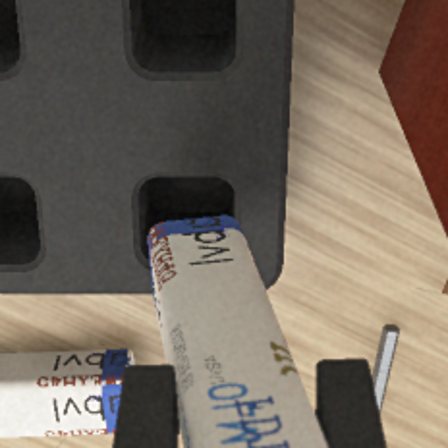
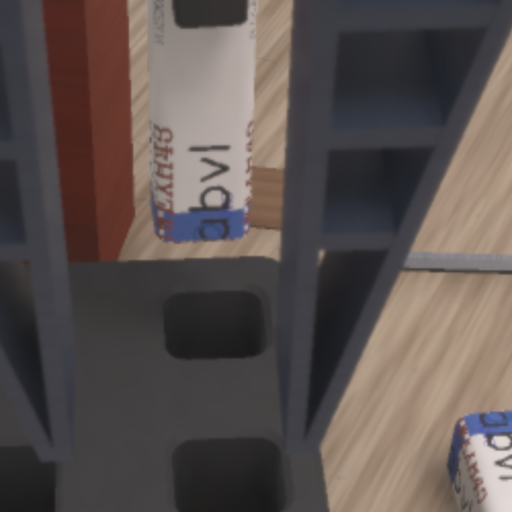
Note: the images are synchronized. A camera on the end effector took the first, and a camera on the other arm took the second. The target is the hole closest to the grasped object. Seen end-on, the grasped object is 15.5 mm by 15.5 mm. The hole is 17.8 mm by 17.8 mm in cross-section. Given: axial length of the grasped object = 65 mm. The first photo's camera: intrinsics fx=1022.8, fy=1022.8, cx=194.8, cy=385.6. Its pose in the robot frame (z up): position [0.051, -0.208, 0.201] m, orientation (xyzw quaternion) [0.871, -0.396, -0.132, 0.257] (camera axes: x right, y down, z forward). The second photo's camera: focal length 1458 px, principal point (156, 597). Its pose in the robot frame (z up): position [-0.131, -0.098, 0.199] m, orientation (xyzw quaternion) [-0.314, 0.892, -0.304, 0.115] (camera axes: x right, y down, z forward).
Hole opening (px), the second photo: (214, 319)
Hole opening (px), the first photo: (186, 224)
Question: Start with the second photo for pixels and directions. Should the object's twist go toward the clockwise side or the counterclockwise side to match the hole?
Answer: clockwise
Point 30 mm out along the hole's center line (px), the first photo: (180, 302)
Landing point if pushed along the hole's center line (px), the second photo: (198, 311)
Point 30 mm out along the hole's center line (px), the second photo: (217, 175)
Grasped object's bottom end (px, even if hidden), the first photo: (195, 259)
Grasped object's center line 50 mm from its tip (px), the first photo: (246, 434)
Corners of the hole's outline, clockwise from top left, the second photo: (161, 288), (260, 284), (269, 352), (165, 356)
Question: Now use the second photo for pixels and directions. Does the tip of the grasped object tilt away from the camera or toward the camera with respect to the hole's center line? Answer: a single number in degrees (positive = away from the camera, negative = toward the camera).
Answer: -9
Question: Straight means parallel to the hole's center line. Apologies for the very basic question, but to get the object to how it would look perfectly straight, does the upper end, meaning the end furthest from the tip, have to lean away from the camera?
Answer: No
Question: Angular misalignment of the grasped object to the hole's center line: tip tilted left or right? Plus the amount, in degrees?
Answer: 0 degrees
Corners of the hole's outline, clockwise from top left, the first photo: (136, 179), (235, 179), (234, 267), (140, 267)
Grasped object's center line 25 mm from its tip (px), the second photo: (200, 74)
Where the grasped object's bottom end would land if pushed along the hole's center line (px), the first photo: (198, 211)
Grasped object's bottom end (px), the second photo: (199, 220)
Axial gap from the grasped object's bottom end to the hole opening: 19.7 mm
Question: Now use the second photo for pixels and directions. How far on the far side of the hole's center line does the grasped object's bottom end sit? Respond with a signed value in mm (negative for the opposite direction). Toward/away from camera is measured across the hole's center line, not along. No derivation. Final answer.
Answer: 2.0
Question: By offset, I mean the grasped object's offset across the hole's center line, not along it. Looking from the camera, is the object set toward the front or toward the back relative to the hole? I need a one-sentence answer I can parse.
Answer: It is set toward the back.
